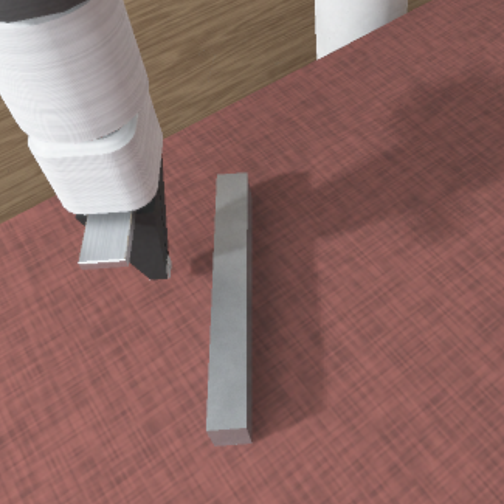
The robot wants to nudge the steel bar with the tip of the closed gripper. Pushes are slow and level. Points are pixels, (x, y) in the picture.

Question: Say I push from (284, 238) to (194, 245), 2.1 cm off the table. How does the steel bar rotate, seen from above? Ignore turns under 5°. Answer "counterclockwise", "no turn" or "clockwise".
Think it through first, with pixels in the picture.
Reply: In the picture, it goes mostly left.
The center of mass is at (232, 294). Projected to the push's height, it's at (230, 287).
The push's line passes above the center of mass.
Pushing left, above the center of mass, turns it counterclockwise.
Answer: counterclockwise
